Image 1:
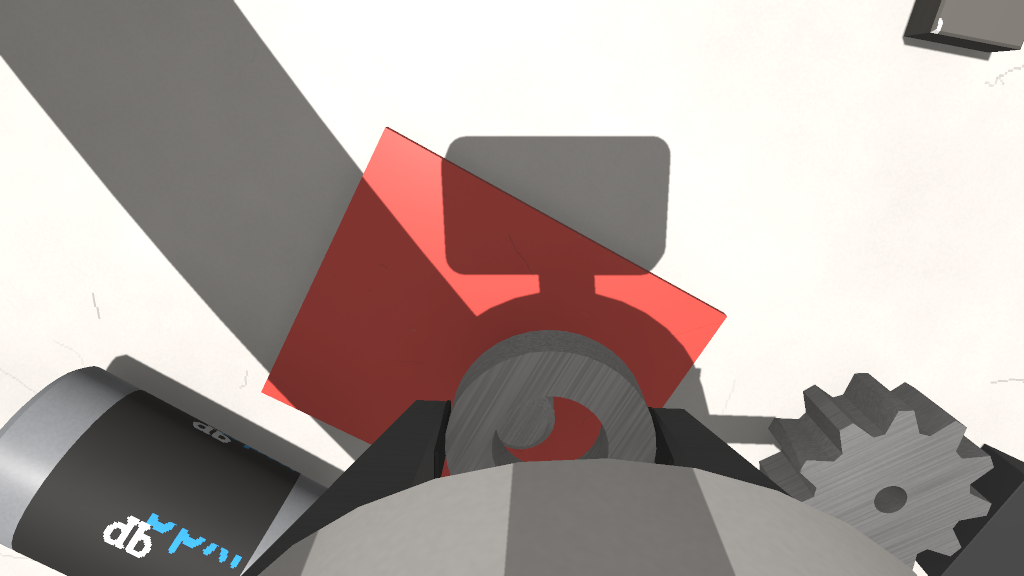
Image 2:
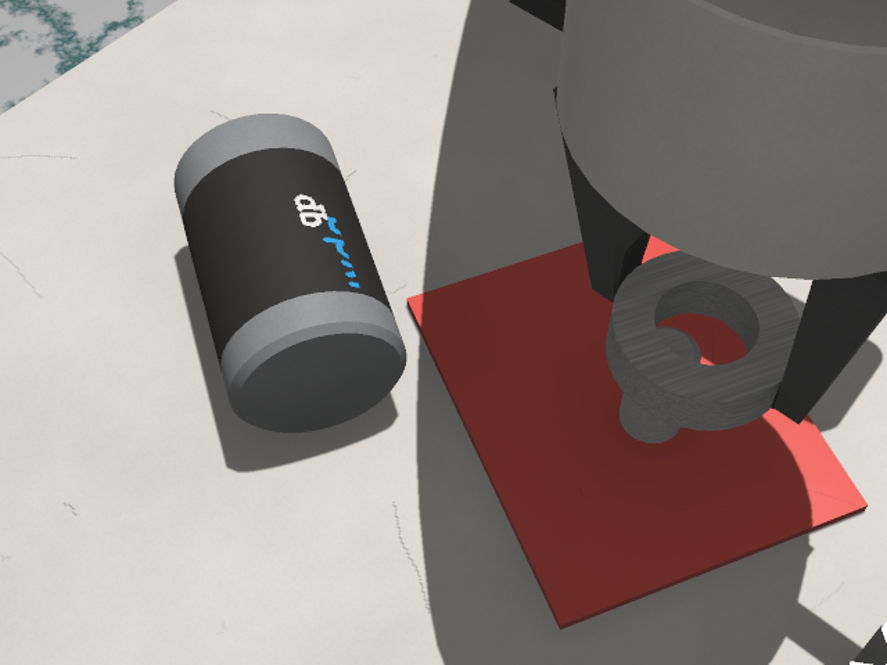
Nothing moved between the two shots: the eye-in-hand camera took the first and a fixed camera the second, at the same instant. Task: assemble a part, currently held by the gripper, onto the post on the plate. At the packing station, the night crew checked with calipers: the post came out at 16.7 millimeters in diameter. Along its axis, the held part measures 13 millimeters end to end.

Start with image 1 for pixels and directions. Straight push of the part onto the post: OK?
No. Move the part 0.0066 m left. Then guide it straight on.
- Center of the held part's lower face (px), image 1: [548, 420]
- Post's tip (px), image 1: [519, 423]
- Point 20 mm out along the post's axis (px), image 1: [518, 474]
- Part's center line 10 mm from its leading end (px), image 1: [549, 442]
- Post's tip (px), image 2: [668, 349]
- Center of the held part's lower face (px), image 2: [696, 353]
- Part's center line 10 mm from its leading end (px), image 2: [704, 328]
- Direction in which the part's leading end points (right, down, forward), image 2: [-0.01, 0.59, 0.81]
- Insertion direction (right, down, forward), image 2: [0.00, 0.57, 0.82]
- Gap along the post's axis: 0.0021 m
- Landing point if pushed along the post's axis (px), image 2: [695, 358]
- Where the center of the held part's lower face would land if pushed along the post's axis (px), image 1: [547, 415]
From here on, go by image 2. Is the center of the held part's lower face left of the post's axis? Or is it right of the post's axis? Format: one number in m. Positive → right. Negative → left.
0.0069
